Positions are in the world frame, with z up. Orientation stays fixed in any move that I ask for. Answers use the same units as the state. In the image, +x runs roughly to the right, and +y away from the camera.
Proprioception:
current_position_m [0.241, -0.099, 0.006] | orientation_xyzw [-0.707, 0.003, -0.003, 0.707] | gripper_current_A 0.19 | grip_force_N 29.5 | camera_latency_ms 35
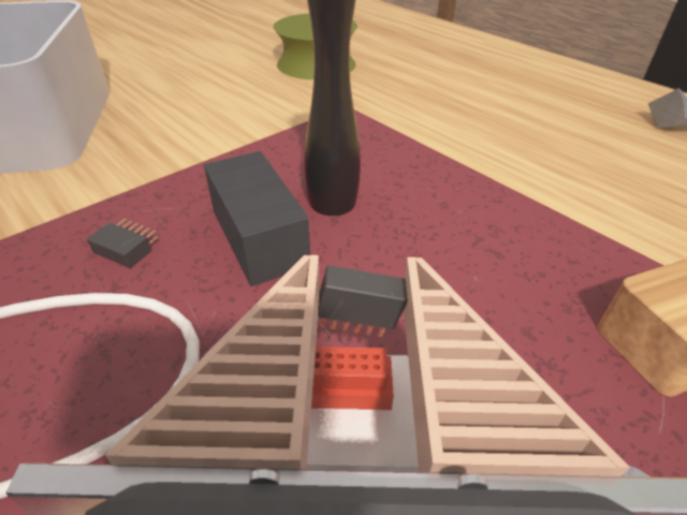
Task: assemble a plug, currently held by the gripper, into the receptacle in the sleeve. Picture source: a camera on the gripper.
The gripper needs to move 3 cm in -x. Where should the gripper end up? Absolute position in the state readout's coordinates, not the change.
[0.211, -0.099, 0.006]

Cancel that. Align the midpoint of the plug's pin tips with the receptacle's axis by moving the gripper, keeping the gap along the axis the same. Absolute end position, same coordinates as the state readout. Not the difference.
[0.240, -0.105, 0.006]

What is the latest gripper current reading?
0.19 A
